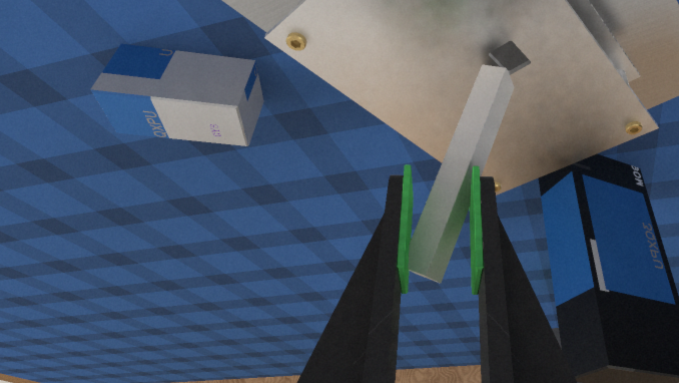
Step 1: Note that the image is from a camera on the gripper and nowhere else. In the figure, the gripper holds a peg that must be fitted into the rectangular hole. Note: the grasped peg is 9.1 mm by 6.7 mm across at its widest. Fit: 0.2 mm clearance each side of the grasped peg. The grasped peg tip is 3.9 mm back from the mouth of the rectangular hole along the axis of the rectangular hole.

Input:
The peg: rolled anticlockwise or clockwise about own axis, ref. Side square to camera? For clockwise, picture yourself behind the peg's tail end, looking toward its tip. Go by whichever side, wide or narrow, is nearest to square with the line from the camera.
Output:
anticlockwise

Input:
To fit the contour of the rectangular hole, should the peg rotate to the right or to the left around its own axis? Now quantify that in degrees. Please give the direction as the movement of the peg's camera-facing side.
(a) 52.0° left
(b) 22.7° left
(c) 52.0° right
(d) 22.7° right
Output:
b

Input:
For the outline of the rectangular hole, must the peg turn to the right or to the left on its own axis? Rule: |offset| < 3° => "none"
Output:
left

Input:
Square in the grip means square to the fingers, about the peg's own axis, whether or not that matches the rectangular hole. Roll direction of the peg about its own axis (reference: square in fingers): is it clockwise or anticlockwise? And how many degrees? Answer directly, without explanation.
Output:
21.7° anticlockwise

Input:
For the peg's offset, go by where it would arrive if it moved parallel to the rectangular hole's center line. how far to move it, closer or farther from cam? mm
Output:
closer, 2.0 mm

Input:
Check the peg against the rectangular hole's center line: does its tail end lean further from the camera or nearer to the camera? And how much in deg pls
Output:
15.5° further

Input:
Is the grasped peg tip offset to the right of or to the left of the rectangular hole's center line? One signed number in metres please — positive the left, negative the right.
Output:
0.0033
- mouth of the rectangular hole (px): [509, 58]
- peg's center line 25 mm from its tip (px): [463, 166]
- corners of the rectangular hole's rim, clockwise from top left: [487, 54], [511, 39], [531, 62], [508, 75]
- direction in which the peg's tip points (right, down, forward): [0.36, -0.88, 0.30]
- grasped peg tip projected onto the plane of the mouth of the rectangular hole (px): [497, 66]
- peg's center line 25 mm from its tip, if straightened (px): [505, 156]
